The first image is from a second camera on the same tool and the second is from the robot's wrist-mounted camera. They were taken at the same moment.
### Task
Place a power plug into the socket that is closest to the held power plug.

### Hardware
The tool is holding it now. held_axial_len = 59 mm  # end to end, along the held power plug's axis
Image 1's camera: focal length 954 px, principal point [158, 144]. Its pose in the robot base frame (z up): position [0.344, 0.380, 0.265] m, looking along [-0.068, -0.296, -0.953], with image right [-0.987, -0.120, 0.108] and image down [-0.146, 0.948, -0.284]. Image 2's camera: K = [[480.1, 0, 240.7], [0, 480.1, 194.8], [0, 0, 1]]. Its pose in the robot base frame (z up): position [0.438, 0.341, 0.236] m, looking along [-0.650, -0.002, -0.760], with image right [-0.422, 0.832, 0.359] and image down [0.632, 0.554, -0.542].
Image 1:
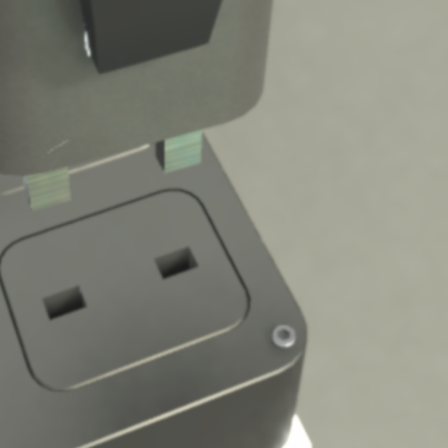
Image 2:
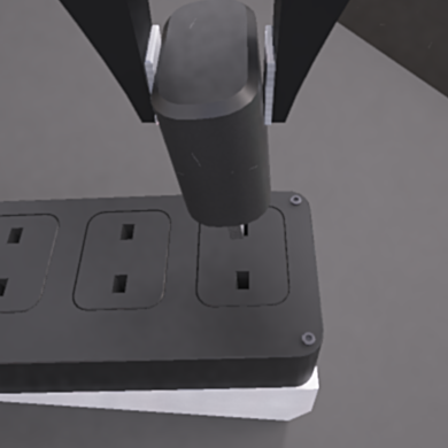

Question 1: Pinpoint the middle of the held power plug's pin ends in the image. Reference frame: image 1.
[114, 179]

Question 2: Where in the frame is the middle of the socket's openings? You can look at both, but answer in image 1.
[121, 282]

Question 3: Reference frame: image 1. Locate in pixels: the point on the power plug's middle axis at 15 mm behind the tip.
[110, 112]

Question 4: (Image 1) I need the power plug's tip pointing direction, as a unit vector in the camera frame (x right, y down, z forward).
[0.00, 0.70, 0.72]

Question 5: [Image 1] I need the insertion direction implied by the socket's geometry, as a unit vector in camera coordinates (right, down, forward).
[0.04, 0.63, 0.78]

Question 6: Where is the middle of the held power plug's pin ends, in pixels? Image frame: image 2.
[237, 203]

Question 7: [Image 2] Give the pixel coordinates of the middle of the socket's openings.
[242, 253]

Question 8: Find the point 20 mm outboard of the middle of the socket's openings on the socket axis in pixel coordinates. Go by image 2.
[239, 224]

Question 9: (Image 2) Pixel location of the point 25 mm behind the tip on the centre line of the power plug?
[226, 148]

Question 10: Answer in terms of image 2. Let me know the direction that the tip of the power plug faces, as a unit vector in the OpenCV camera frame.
[0.12, 0.63, 0.76]

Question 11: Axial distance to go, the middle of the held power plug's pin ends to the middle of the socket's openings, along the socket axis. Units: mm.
31.0 mm

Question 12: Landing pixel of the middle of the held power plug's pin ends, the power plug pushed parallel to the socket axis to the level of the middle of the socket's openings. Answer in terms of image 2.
[242, 250]

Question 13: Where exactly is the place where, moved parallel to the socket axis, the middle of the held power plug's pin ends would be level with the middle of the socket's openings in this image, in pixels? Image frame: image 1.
[127, 280]

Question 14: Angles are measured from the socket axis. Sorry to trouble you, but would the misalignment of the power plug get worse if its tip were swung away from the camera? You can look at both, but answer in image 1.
No

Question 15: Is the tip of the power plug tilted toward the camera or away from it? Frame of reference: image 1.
toward

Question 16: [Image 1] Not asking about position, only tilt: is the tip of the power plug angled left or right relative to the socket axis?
Left

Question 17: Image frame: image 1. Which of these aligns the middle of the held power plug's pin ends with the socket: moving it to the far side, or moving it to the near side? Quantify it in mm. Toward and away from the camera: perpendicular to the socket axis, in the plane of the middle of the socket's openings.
Near side, 0.3 mm

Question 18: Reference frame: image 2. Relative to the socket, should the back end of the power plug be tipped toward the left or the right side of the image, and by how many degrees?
Toward the right side, 4 degrees

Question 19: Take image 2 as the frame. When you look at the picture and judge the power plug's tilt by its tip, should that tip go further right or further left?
The tip should go further left.
